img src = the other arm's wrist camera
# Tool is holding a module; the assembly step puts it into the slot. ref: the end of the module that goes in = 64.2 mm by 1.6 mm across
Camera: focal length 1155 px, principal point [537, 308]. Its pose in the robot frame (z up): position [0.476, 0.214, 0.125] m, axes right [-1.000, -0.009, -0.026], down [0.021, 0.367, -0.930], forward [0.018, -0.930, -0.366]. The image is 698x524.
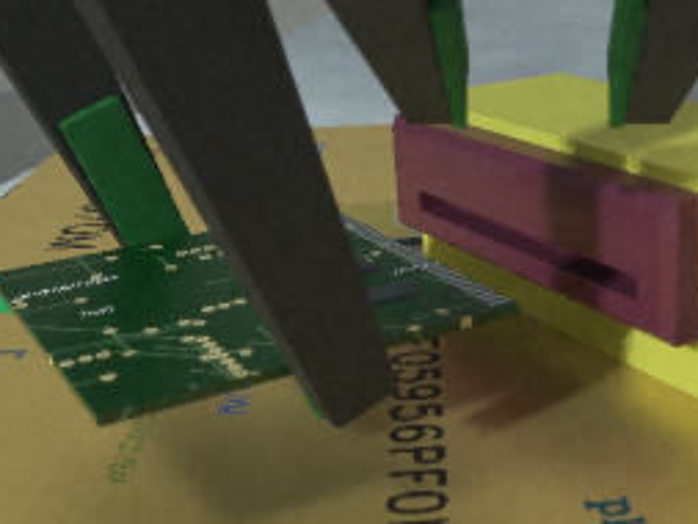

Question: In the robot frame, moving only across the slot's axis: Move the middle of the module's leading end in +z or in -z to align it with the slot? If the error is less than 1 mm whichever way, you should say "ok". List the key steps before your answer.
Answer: Move down in the image ≈ 1.8 mm, along [-0.22, 0.29, -0.93]
Move away from the camera ≈ 0.4 mm, along [0.56, -0.75, -0.36]
z: 1.8 × -0.93 + 0.4 × -0.36 = -1.8 mm
So: -z
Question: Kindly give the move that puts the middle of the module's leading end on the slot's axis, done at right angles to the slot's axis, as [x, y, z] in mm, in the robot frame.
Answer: [-0.2, 0.2, -1.8]
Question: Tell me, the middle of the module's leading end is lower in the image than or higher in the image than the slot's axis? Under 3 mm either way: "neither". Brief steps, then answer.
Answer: Leading end at [414, 253], slot at [514, 239]
Gap along the axis ≈ 20.3 mm
Pushed straight in, it lands at [512, 229]
Its miss has a component of 10.0 px up in the image
Scale that way ≈ 5.63 px/mm
Offset = 10.0 / 5.63 = 1.8 mm
So: neither
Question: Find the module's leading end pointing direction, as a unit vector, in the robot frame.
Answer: [-0.82, -0.58, 0.00]
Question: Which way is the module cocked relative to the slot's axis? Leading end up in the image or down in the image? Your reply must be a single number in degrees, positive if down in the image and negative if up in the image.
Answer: 1
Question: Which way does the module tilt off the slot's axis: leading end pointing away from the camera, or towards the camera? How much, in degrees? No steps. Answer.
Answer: 1° towards
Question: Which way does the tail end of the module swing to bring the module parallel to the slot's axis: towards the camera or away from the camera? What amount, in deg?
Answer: 1° towards
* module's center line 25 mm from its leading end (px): [274, 285]
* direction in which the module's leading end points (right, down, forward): [0.82, -0.22, 0.52]
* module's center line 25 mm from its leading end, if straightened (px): [276, 286]
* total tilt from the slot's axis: 1°
